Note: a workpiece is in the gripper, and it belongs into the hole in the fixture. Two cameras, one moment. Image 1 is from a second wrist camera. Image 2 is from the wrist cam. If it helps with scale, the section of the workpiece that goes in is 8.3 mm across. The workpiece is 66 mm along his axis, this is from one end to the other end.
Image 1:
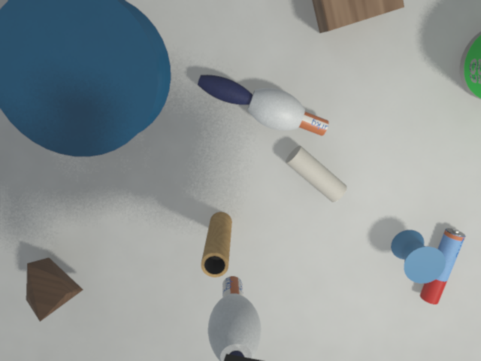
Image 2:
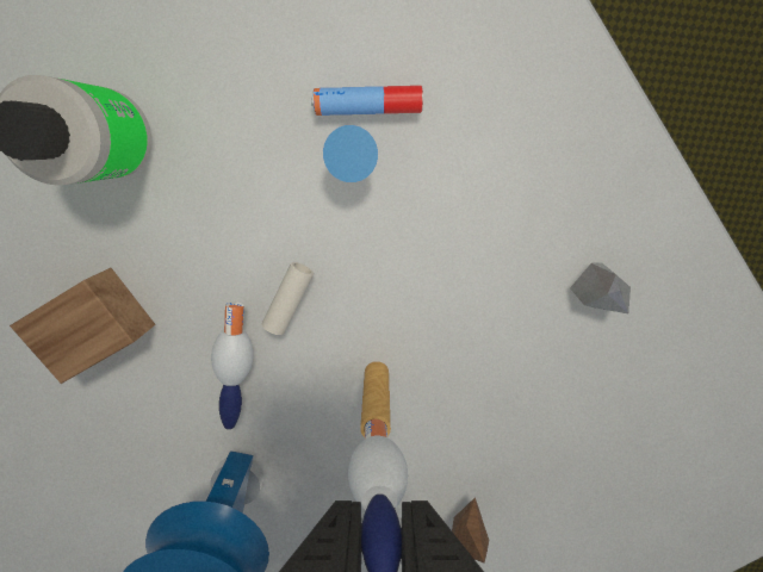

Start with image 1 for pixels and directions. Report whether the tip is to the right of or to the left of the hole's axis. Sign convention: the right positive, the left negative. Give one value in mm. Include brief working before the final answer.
Tip at [232, 283], hole at [214, 265]
Gap along the axis ≈ 11.6 mm
Pushed straight in, it lands at [233, 269]
Its miss has a component of 18.7 px to the right
Scale that way ≈ 2.23 px/mm
Offset = 18.7 / 2.23 = 8.4 mm
Answer: 8.4
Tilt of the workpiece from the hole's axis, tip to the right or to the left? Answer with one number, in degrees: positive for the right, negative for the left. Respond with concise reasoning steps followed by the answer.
Tip at [232, 283]
30 mm back along its center line: [234, 335]
If it were straight, that would be at [229, 332]
The difference has a component of 5.8 px to the right
At about 2.86 px/mm, that's 5.8 / 2.86 = 2.0 mm
Its tail end leans asin(2.0 / 30) = 4° that way, so its tip points to the left
Answer: -4
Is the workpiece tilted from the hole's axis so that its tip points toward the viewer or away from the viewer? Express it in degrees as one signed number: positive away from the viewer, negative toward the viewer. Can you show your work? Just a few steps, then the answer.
Tip at [232, 283]
30 mm back along its center line: [234, 335]
If it were straight, that would be at [229, 332]
The difference has a component of 3.5 px away from the viewer
At about 2.39 px/mm, that's 3.5 / 2.39 = 1.5 mm
Its tail end leans asin(1.5 / 30) = 3° that way, so its tip points toward the viewer
Answer: -3
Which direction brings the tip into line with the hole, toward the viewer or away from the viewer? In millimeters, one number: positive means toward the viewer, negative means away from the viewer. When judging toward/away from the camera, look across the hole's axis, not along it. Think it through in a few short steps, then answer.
Image 1: tip at [232, 283], hole at [214, 265]
Image 2: tip at [375, 428], hole at [375, 428]
Let g be the gap along the axis, d the offset away from image 1's camera, and s the offset to the right in image 1
s ≈ 8.4 mm
In image 1 it looks 6.6 mm out along the axis: 0.51 g + 0.86 d - 0.04 s = 6.6
In image 2 it looks -0.2 mm out along the axis: 0.58 g - 0.11 d - 0.81 s = -0.2
Solving: g = 11.6 mm, d = 1.2 mm
Answer: 1.2
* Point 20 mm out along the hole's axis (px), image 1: [211, 291]
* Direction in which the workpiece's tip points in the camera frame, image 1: [-0.06, -0.36, 0.93]
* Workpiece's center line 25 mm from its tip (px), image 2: [377, 470]
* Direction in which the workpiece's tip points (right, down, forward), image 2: [-0.04, -0.23, 0.97]
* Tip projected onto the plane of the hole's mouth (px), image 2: [376, 410]
